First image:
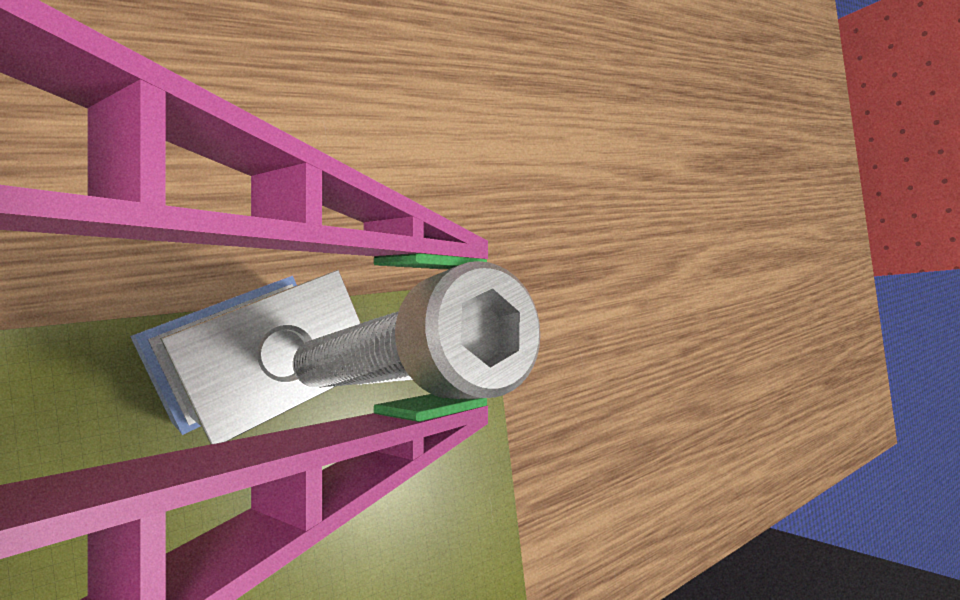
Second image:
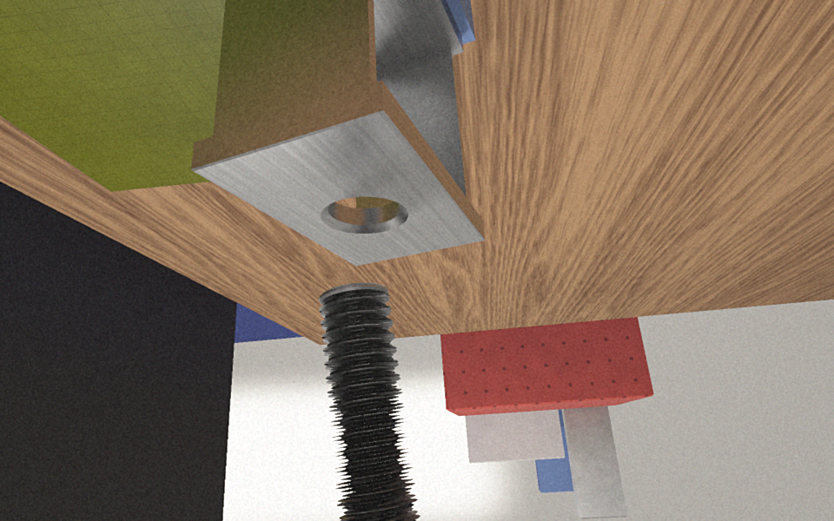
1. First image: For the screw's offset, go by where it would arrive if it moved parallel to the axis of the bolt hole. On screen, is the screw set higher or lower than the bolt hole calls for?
lower
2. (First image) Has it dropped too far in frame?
Yes
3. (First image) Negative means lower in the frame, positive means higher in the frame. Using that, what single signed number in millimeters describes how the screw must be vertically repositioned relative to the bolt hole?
+3.3 mm
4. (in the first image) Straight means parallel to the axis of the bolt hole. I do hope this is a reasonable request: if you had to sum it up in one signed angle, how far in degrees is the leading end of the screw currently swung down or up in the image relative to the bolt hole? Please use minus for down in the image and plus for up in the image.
-5.3°
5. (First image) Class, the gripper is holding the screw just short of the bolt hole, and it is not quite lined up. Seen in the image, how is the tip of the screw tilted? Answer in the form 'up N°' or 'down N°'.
down 5.3°
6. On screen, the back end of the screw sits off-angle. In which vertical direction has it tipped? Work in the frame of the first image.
Up
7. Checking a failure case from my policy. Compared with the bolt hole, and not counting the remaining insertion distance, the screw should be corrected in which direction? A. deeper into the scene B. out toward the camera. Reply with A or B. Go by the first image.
B
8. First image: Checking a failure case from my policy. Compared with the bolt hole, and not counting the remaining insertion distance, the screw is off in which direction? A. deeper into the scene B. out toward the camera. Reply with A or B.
A
